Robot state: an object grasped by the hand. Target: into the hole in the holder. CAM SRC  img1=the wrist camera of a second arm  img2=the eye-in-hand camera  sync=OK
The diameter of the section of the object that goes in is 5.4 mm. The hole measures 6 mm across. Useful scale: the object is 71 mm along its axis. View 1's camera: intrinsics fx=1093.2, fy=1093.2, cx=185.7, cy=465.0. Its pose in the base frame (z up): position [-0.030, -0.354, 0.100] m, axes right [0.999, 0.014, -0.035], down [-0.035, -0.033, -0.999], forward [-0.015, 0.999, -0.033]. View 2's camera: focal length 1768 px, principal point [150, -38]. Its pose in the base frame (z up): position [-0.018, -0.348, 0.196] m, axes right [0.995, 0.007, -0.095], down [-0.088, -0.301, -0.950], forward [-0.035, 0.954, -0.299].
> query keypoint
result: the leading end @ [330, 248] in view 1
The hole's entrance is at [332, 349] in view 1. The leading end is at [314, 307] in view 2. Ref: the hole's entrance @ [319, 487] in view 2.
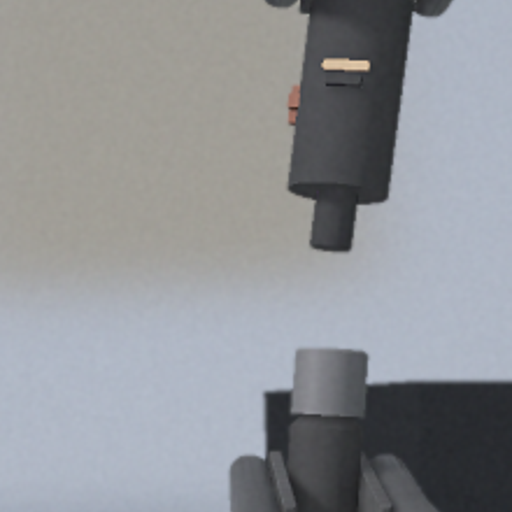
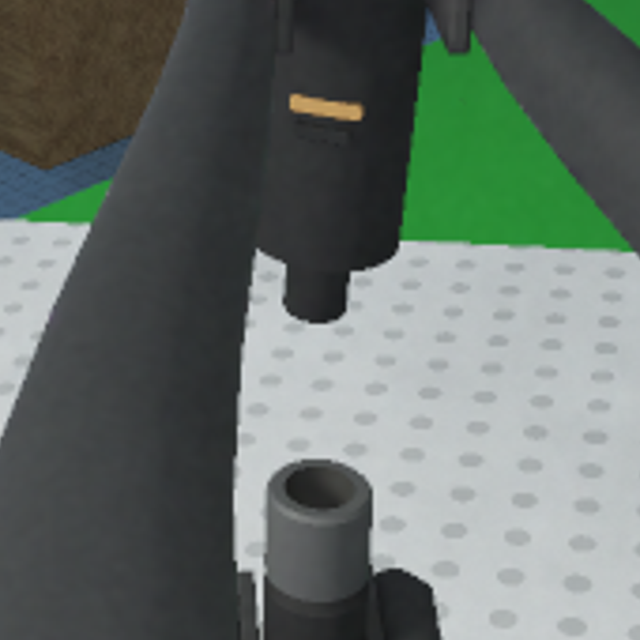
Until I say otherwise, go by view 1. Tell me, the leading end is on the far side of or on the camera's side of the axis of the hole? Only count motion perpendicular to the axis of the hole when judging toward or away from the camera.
Far side

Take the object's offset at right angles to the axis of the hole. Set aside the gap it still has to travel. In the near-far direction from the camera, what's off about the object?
It's too far from the camera.

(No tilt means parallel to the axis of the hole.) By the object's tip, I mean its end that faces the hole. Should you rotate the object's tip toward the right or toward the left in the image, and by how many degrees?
Toward the right, 3°
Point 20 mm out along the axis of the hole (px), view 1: [343, 185]
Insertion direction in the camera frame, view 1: [-0.06, 1.00, 0.06]
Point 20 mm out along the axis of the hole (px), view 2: [328, 275]
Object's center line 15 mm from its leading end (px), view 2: [331, 147]
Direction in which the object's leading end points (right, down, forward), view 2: [-0.06, 0.94, 0.33]
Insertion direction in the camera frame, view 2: [0.00, 0.94, 0.33]
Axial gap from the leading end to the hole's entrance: 13 mm
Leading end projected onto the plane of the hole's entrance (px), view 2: [309, 441]
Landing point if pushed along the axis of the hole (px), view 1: [323, 352]

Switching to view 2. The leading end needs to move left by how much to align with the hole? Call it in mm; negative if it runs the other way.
-1

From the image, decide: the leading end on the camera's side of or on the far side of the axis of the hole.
Far side

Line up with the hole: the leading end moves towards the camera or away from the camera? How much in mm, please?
7 mm towards
